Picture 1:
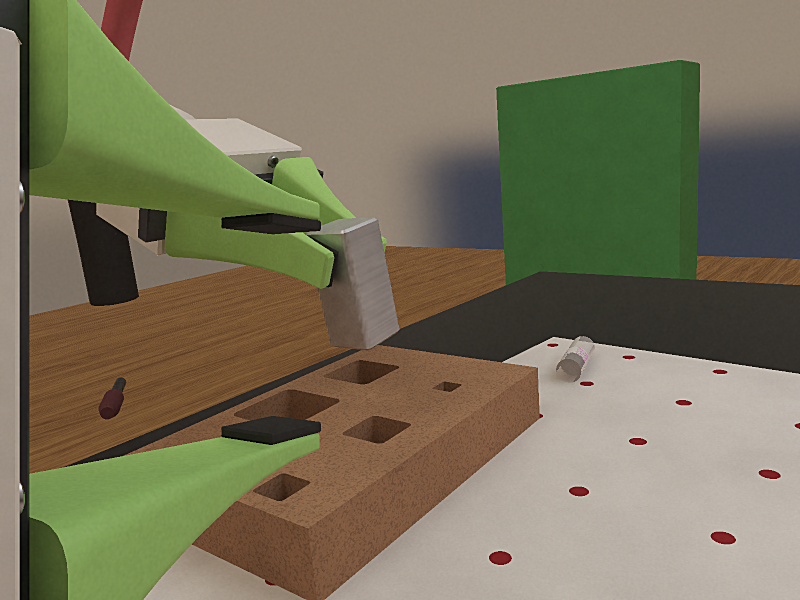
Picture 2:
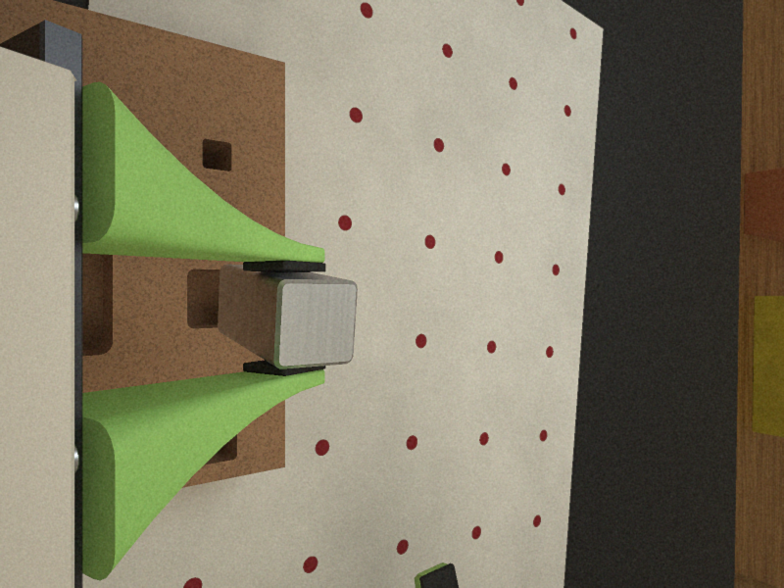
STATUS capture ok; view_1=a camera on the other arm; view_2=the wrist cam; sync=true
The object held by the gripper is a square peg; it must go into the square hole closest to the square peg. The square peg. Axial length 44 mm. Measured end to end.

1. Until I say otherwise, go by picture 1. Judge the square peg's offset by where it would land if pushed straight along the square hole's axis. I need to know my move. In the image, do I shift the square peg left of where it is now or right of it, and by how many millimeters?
Right of it, 1 mm

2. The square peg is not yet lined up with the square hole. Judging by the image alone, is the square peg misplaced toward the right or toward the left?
Toward the left

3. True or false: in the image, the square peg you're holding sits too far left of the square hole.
True

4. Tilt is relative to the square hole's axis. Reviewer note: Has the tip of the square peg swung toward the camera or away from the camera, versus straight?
The tip has swung 4° away from the camera.

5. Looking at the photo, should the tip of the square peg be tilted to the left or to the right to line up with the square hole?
To the left.

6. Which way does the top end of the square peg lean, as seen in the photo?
Left

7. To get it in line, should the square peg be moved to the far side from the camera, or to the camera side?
To the camera side, 1 mm.
